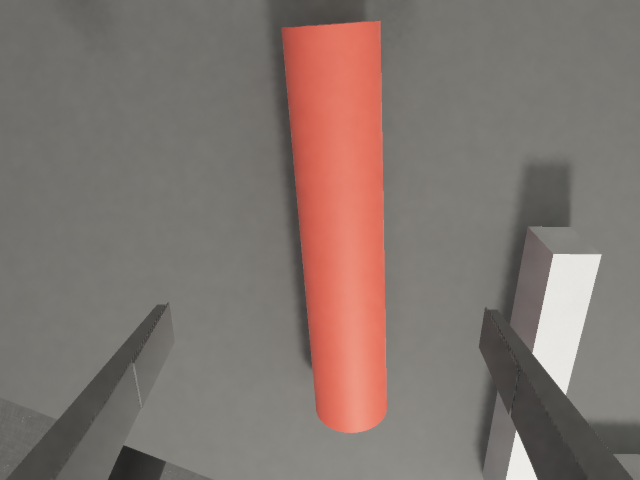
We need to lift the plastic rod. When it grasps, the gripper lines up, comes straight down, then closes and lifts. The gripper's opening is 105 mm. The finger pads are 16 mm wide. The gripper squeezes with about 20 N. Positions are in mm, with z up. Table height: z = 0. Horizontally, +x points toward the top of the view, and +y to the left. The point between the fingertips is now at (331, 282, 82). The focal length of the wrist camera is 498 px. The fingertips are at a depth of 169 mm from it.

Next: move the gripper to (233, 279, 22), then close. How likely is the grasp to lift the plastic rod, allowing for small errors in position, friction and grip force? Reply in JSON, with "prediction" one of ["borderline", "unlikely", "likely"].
{"prediction": "borderline"}

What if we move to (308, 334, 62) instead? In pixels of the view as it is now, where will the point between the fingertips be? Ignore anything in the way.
(194, 344)

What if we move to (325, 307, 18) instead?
(273, 257)

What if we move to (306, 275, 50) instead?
(343, 333)

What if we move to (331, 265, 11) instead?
(364, 241)

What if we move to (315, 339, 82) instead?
(165, 361)

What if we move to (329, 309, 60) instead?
(254, 296)

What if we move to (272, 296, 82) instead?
(289, 452)

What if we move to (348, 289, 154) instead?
(282, 459)
